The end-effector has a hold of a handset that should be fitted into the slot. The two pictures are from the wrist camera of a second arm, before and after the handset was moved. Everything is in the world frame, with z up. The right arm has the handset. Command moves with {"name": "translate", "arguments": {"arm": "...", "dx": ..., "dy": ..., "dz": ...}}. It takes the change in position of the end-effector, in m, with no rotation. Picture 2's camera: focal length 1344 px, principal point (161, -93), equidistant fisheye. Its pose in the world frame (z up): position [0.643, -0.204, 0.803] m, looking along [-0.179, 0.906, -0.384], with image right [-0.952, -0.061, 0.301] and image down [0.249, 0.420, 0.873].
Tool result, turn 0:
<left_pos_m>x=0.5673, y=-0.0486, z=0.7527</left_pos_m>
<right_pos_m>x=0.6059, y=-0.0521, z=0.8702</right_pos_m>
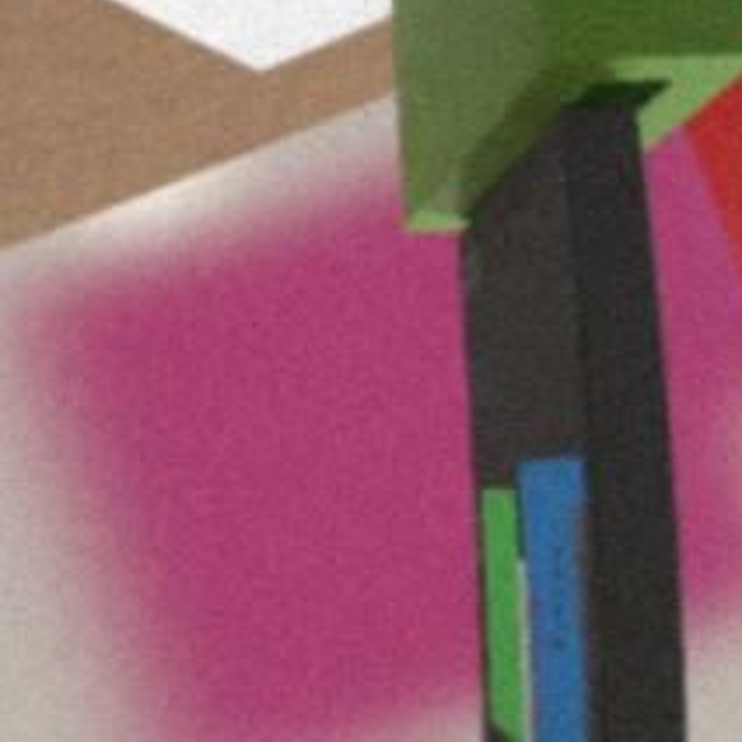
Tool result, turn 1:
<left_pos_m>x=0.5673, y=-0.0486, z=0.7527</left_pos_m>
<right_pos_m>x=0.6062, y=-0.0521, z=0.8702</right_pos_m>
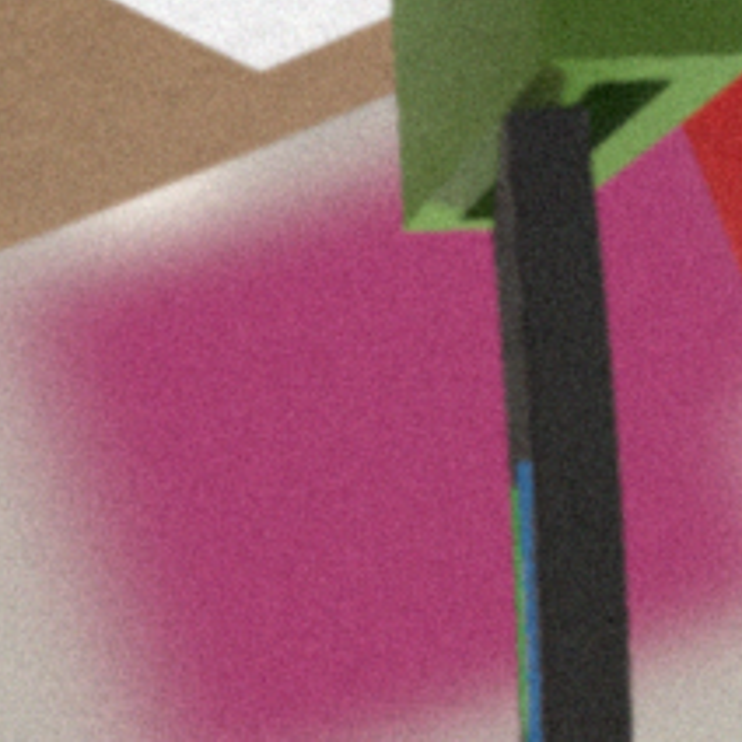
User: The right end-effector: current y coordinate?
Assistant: -0.0521 m

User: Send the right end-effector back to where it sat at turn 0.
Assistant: {"name": "translate", "arguments": {"arm": "right", "dx": -0.0003, "dy": 0.0000, "dz": 0.0000}}

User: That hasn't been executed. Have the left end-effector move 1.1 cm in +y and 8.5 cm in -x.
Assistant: {"name": "translate", "arguments": {"arm": "left", "dx": -0.0850, "dy": 0.0110, "dz": 0.0000}}
